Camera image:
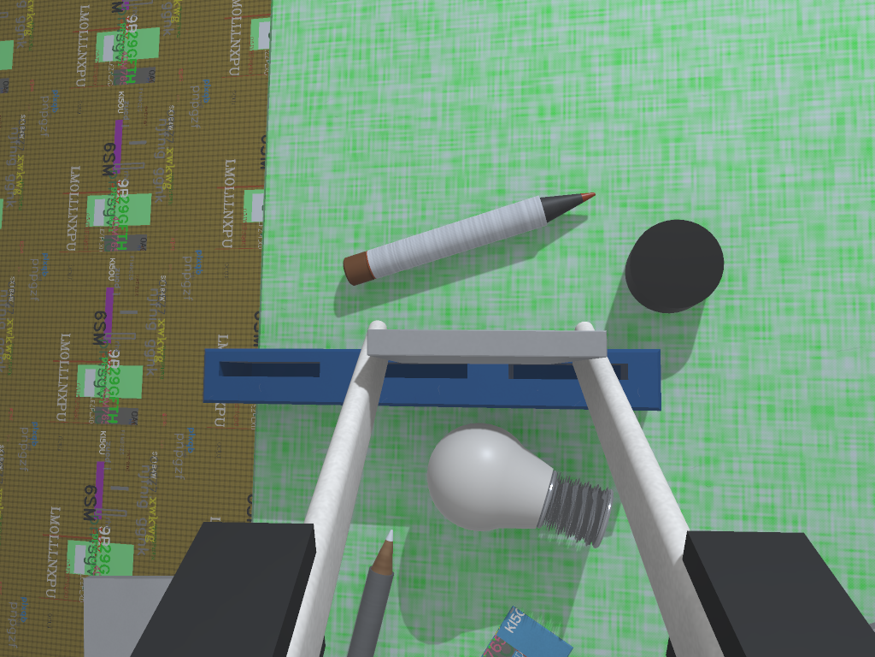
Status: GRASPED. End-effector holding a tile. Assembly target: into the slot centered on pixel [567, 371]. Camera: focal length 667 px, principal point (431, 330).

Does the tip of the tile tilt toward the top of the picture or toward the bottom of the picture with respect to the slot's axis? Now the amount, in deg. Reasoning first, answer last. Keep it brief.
Tip at (475, 355)
50 mm back along its center line: (480, 349)
If it were straight, that would be at (449, 348)
The difference has a component of 1.5 px toward the bottom of the picture
At about 4.2 px/mm, that's 1.5 / 4.2 = 0.4 mm
Its top leans asin(0.4 / 50) = 0° that way
Answer: 0°

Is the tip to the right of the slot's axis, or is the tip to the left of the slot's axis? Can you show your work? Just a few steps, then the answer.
Tip at (475, 355), slot at (567, 371)
Gap along the axis ≈ 67.4 mm
Pushed straight in, it lands at (495, 361)
Its miss has a component of 71.6 px to the left
Scale that way ≈ 2.48 px/mm
Offset = 71.6 / 2.48 = 28.9 mm
Answer: Left

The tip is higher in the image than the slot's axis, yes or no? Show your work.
Tip at (475, 355), slot at (567, 371)
Gap along the axis ≈ 67.4 mm
Pushed straight in, it lands at (495, 361)
Its miss has a component of 9.8 px toward the top of the picture
Scale that way ≈ 2.46 px/mm
Offset = 9.8 / 2.46 = 4.0 mm
Answer: Yes

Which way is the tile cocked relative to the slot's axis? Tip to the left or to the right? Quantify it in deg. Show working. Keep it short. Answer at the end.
Tip at (475, 355)
50 mm back along its center line: (480, 349)
If it were straight, that would be at (449, 348)
The difference has a component of 30.5 px to the right
At about 4.16 px/mm, that's 30.5 / 4.16 = 7.3 mm
Its top leans asin(7.3 / 50) = 8° that way, so its tip points to the left
Answer: 8° left

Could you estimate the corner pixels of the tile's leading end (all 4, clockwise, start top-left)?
(402, 347), (549, 348), (549, 364), (402, 363)

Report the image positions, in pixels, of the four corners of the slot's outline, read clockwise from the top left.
(508, 362), (628, 363), (628, 380), (508, 378)

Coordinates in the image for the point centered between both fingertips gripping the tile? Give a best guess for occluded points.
(480, 345)

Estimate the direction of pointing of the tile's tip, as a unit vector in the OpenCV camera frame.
[0.04, 0.07, 1.00]
